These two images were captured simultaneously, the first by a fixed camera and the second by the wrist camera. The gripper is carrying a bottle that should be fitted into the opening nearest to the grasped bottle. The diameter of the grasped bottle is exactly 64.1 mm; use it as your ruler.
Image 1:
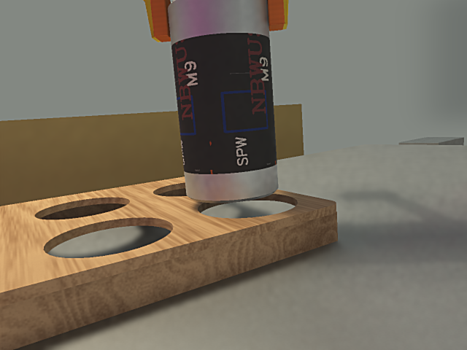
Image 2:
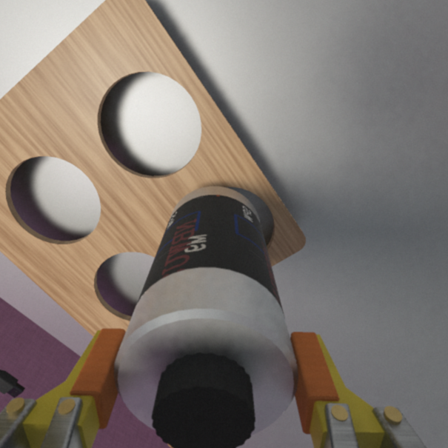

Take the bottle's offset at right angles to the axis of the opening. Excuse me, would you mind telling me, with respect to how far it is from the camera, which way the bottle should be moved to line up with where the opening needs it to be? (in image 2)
Farther from the camera
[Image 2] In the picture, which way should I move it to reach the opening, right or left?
right
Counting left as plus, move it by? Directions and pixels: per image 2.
-10.0 mm
